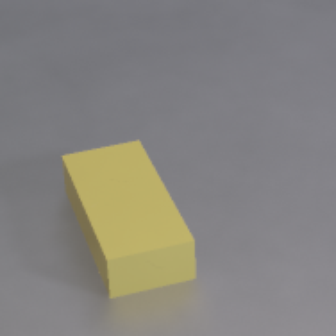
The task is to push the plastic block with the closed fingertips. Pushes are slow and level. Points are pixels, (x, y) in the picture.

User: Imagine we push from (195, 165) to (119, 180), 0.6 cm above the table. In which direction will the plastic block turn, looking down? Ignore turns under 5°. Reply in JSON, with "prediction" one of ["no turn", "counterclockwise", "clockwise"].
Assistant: {"prediction": "counterclockwise"}
